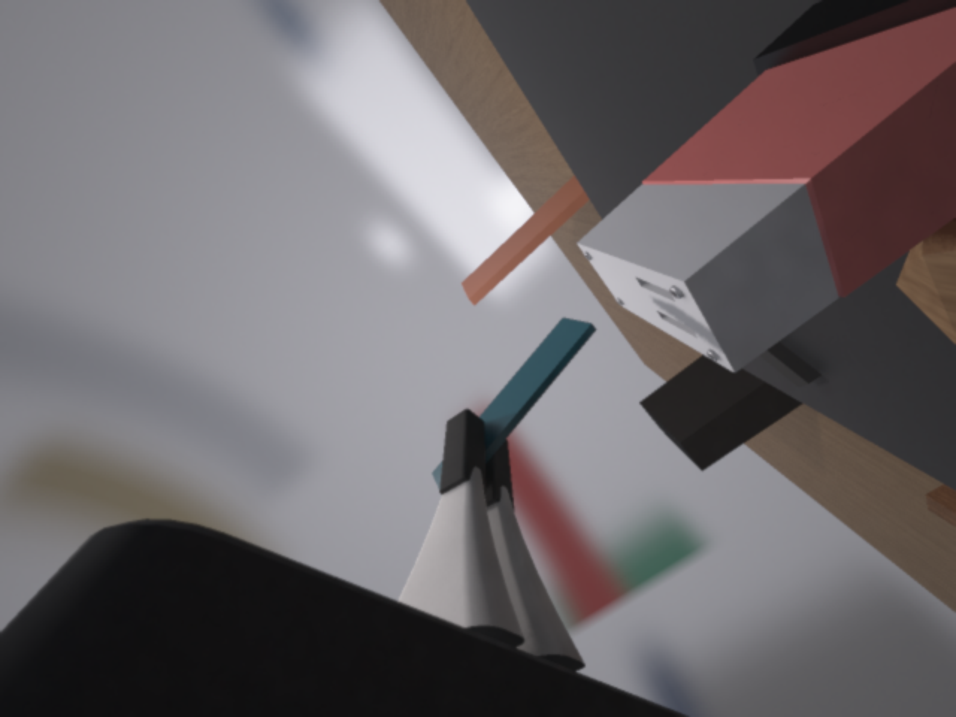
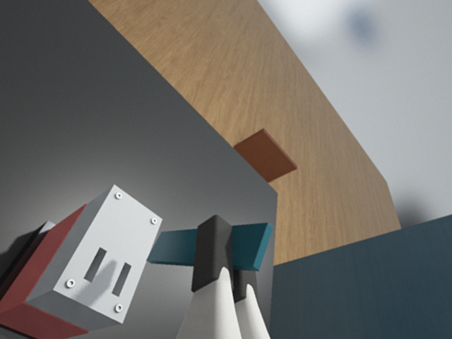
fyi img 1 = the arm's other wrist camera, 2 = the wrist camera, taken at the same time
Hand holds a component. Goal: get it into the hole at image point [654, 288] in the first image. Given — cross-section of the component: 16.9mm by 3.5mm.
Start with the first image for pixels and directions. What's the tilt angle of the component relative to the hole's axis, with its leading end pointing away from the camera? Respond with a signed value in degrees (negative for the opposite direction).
14
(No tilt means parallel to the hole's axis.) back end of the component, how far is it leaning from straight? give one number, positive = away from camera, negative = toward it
-14°
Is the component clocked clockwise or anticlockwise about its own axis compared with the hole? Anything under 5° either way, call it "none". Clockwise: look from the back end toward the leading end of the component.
none
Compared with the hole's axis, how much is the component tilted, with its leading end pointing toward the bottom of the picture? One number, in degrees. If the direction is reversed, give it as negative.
-10
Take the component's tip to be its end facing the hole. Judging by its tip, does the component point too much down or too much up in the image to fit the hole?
up
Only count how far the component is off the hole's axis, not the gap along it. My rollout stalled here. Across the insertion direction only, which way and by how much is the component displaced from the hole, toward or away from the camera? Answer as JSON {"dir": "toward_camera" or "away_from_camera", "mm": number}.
{"dir": "away_from_camera", "mm": 10.5}
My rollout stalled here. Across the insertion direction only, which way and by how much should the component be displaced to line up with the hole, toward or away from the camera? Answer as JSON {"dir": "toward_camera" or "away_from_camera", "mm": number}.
{"dir": "toward_camera", "mm": 10.5}
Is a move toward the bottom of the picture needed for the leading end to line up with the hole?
Yes
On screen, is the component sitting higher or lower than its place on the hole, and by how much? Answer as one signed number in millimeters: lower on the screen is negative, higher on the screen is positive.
+7.4 mm
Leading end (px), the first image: (579, 322)
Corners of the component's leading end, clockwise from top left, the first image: (562, 316), (592, 322), (597, 329), (567, 322)
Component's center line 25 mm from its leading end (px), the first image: (535, 374)
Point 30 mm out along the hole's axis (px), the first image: (579, 349)
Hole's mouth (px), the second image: (122, 279)
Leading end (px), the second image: (156, 247)
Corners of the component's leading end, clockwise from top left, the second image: (161, 231), (166, 234), (150, 263), (145, 260)
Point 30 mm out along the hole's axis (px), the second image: (155, 265)
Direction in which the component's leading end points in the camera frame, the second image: [-0.65, 0.19, 0.74]
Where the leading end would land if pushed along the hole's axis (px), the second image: (131, 258)
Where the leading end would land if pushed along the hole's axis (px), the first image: (631, 278)
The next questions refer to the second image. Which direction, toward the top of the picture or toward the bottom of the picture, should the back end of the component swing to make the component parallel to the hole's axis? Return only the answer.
Up
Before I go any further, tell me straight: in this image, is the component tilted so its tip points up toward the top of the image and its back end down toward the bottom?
Yes
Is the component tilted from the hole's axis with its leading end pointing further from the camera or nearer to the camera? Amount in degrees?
13° further
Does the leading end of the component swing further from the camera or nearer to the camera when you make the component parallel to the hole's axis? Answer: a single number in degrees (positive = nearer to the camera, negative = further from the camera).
13
